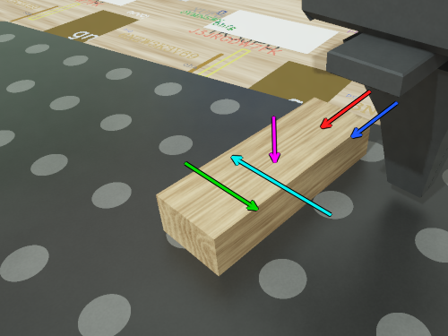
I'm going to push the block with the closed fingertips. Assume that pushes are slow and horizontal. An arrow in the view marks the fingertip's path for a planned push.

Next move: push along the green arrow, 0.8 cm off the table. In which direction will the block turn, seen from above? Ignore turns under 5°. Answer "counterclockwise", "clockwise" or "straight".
counterclockwise
